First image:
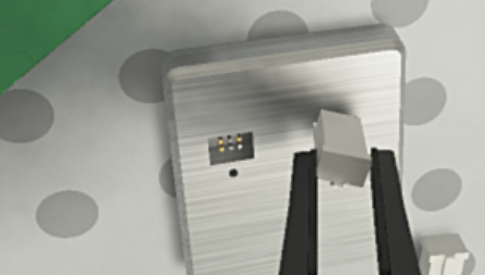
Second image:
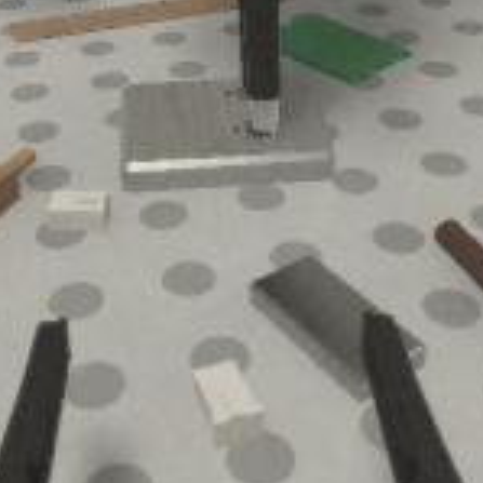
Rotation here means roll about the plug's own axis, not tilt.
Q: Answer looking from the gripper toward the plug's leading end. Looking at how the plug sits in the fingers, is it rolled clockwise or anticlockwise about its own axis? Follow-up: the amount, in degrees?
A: 18° clockwise
